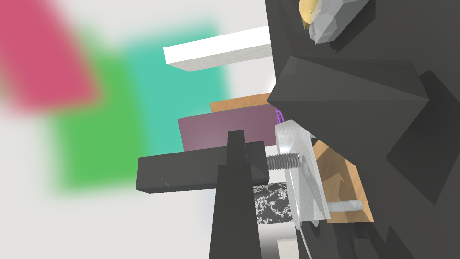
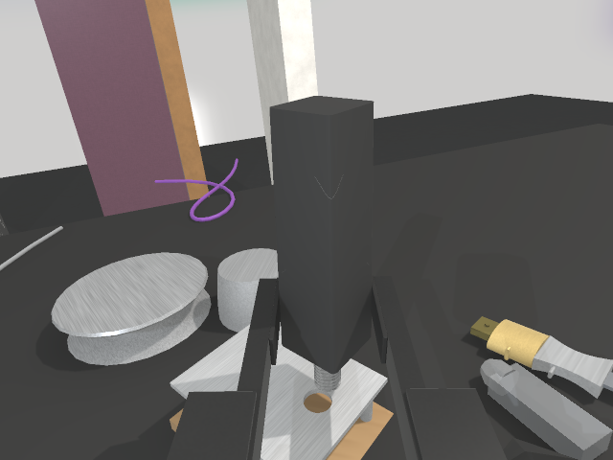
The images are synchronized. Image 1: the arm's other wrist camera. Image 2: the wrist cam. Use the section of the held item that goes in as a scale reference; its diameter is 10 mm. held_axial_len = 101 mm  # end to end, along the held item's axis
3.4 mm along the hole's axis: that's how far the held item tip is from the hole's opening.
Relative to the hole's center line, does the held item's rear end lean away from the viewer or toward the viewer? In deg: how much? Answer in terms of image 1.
0 deg
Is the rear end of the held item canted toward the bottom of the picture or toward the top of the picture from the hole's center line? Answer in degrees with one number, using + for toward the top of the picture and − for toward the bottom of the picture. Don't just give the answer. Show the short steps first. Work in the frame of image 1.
Leading end at (298, 160)
50 mm back along its center line: (220, 168)
If it were straight, that would be at (220, 168)
The difference has a component of 0.2 px toward the bottom of the picture
At about 1.57 px/mm, that's 0.2 / 1.57 = 0.1 mm
Its rear end leans asin(0.1 / 50) = 0° that way
Final answer: 0
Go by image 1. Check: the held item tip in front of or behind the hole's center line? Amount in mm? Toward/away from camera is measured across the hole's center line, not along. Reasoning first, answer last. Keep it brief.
Image 1: leading end at (298, 160), hole at (306, 169)
Image 2: leading end at (327, 382), hole at (317, 400)
Let g be the gap along the axis, d the offset away from image 1's camera, and s the offset downward in image 1
s ≈ -6.4 mm
In image 1 it looks 3.8 mm out along the axis: 0.97 g + 0.25 d + 0.01 s = 3.8
In image 2 it looks 3.9 mm across the axis (right is positive): -0.61 d - 0.79 s = 3.9
Solving: g = 3.5 mm, d = 1.9 mm
Final answer: 1.9 mm behind
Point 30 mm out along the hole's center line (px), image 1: (257, 174)
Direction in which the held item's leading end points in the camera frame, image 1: [0.99, -0.12, -0.07]
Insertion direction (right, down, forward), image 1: [0.99, -0.11, -0.06]
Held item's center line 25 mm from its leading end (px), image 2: (326, 330)
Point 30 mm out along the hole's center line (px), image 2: (316, 337)
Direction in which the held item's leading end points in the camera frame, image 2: [0.04, 0.89, 0.46]
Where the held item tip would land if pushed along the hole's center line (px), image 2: (327, 388)
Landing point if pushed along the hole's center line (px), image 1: (304, 159)
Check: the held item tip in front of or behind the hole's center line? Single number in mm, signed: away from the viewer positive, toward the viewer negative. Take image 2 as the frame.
5.4
